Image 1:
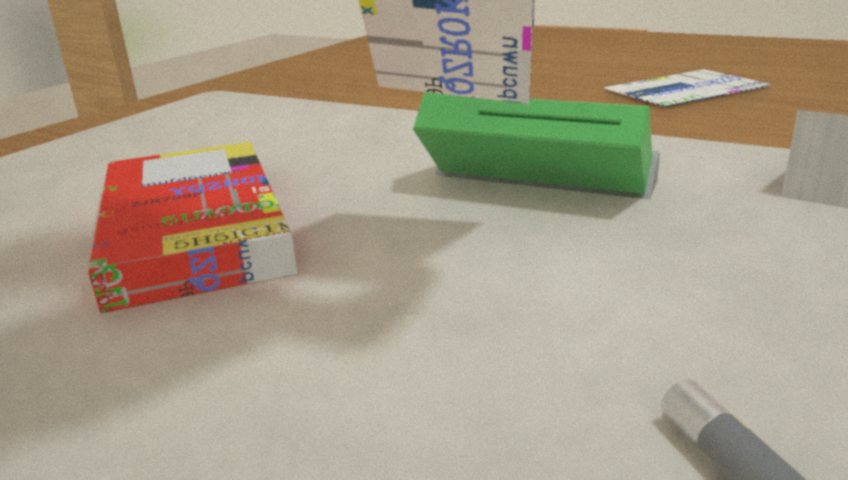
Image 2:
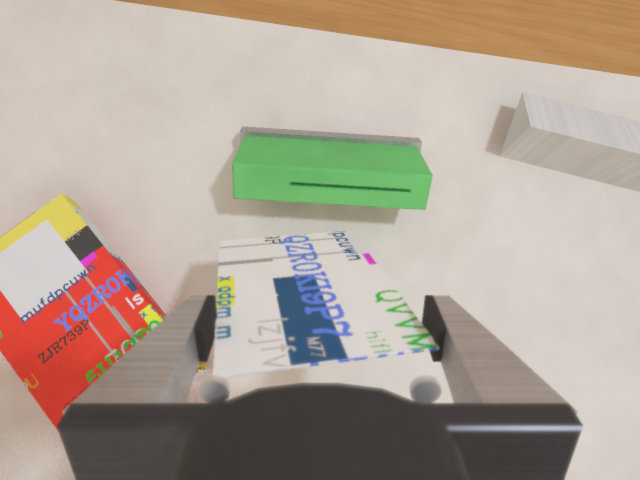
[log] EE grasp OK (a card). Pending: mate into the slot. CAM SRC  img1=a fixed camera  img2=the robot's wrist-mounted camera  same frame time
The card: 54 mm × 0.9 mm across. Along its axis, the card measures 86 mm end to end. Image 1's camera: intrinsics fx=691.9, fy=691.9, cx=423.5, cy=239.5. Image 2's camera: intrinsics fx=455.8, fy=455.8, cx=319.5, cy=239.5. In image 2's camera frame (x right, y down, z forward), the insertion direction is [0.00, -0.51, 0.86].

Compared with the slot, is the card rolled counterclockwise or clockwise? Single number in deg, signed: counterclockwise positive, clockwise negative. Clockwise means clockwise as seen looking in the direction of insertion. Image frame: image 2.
4
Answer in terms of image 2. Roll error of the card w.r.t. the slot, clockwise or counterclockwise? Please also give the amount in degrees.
counterclockwise, 4°
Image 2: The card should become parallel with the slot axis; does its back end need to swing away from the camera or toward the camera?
away
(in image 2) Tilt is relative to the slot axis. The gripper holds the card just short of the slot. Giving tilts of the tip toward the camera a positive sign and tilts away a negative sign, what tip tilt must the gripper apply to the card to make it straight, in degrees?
+10°
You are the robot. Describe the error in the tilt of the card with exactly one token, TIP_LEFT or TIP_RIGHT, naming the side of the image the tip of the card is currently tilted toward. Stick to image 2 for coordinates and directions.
TIP_LEFT
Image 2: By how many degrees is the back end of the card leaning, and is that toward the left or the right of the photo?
11°, toward the right.
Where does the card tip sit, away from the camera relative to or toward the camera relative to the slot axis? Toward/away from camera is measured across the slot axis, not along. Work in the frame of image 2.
away
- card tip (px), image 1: (452, 94)
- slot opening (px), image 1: (546, 117)
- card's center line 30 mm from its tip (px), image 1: (445, 30)
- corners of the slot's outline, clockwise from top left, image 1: (480, 111), (617, 121), (616, 124), (480, 114)
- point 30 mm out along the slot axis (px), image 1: (531, 72)
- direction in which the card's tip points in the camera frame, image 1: [0.11, 0.49, 0.87]
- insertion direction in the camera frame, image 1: [0.32, 0.36, 0.88]
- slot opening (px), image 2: (350, 187)
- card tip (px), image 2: (287, 236)
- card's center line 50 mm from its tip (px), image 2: (306, 292)
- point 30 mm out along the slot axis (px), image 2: (355, 219)
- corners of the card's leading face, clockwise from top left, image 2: (223, 240), (348, 230), (348, 232), (223, 242)
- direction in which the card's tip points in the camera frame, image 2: [-0.18, -0.35, 0.92]
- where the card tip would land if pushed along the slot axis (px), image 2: (291, 204)
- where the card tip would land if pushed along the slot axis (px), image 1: (473, 135)
